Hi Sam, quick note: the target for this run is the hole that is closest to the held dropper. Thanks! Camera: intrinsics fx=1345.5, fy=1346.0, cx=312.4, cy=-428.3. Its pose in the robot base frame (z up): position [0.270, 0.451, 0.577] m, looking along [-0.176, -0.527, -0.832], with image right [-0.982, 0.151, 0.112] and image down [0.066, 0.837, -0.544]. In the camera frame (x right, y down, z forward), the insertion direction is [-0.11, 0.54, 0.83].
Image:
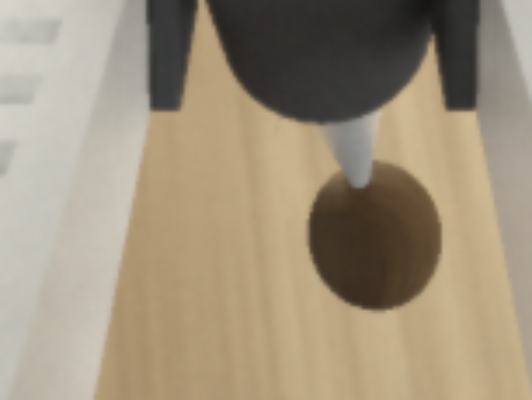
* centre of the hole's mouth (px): (375, 233)
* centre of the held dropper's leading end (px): (358, 176)
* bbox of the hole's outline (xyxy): [307, 160, 441, 310]
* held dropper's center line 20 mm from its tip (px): (343, 101)
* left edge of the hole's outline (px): (307, 232)
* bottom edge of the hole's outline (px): (376, 310)
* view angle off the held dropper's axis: 19 degrees
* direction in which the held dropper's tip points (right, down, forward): [0.10, 0.67, 0.74]
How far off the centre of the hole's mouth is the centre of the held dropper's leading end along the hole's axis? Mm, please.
Hard to tell from nearly end-on: roughly 4 to 20 mm. A side view would help.
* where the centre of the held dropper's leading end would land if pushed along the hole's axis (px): (349, 187)
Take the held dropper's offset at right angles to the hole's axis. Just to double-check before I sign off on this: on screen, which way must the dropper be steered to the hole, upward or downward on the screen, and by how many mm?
Downward, 4 mm
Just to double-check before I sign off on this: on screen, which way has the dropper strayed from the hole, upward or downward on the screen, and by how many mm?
Upward, 4 mm
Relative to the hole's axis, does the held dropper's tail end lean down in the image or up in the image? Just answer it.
up
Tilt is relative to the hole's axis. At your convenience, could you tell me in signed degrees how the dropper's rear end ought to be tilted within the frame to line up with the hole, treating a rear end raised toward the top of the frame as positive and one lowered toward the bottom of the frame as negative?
-9°
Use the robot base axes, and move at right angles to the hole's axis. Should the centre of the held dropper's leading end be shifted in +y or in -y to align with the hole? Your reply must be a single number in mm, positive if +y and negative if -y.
5
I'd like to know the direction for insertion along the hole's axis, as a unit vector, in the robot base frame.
[0.00, 0.00, -1.00]
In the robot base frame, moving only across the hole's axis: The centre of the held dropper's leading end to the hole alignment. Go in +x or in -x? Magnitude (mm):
-x, 2 mm
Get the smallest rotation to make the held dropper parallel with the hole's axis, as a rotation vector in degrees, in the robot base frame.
[-11, -10, 0]
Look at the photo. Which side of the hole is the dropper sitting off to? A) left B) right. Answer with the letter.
A
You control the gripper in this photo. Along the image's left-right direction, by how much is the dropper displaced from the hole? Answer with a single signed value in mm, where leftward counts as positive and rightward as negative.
+3 mm
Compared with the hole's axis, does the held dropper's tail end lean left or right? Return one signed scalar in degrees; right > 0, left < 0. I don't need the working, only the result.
-12
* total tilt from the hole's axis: 15 degrees
